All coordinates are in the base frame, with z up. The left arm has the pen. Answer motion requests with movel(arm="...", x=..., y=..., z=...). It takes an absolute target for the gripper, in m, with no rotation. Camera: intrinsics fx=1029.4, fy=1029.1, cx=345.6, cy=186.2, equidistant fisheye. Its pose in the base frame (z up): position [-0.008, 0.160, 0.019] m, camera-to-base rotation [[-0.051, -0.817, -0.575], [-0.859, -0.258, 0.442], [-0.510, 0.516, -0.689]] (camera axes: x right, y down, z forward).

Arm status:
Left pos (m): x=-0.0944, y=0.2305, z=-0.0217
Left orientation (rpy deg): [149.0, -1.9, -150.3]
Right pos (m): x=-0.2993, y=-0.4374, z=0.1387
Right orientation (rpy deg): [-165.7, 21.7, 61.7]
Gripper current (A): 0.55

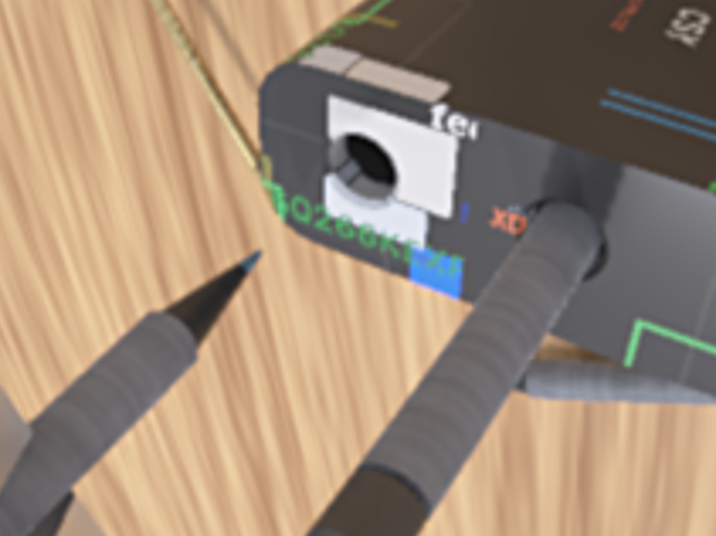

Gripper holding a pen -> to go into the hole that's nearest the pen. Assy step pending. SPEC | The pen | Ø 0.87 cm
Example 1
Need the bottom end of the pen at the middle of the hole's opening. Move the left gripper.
movel(arm="left", x=-0.0844, y=0.2205, z=-0.0321)
